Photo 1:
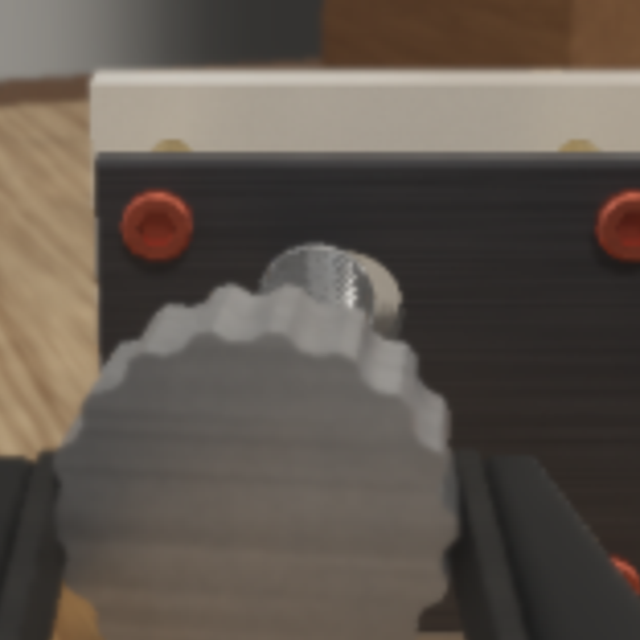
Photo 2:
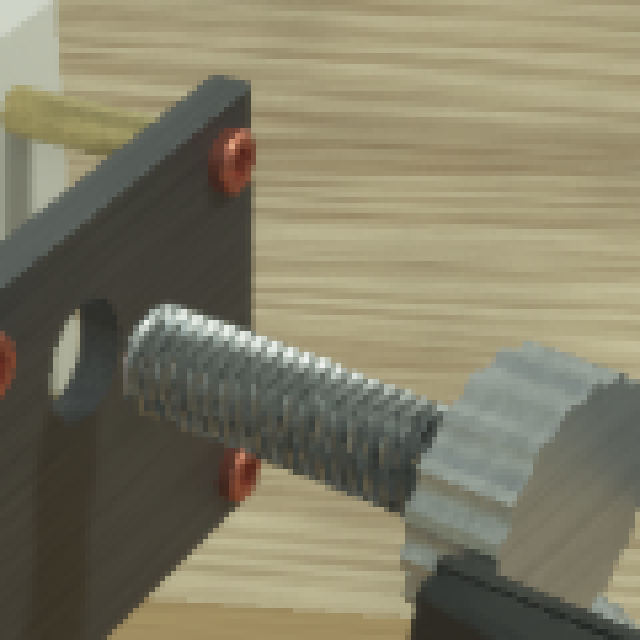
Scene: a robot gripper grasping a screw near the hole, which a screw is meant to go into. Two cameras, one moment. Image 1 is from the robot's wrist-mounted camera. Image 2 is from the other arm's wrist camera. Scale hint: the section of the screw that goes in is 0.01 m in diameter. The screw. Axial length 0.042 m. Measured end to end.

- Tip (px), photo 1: (317, 299)
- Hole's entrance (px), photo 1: (339, 313)
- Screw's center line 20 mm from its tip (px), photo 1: (291, 386)
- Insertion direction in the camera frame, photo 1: [0.00, -0.28, 0.96]
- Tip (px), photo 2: (154, 356)
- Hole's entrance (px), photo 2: (86, 361)
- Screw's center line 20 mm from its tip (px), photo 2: (344, 430)
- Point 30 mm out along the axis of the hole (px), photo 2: (386, 446)
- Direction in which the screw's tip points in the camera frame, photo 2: [-0.78, -0.37, 0.51]
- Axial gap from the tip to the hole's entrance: 8.7 mm
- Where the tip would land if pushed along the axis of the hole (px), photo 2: (69, 332)
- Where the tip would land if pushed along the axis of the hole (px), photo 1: (314, 268)
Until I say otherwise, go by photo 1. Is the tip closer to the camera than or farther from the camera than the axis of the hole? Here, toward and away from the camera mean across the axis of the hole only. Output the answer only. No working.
Closer
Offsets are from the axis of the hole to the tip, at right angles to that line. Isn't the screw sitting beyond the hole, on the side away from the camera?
No
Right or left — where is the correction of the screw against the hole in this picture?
Right
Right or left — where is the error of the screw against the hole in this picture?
Left
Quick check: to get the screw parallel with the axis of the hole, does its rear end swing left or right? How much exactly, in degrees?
7.5° right
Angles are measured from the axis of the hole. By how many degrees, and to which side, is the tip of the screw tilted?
7.5° to the right
